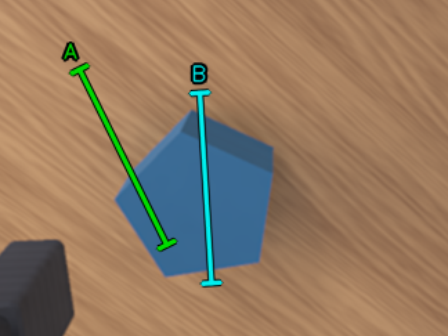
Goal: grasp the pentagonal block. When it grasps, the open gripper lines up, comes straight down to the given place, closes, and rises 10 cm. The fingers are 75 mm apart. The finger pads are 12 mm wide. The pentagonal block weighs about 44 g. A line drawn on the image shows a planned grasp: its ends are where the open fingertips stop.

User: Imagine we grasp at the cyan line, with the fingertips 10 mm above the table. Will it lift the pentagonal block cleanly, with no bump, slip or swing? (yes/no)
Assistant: yes
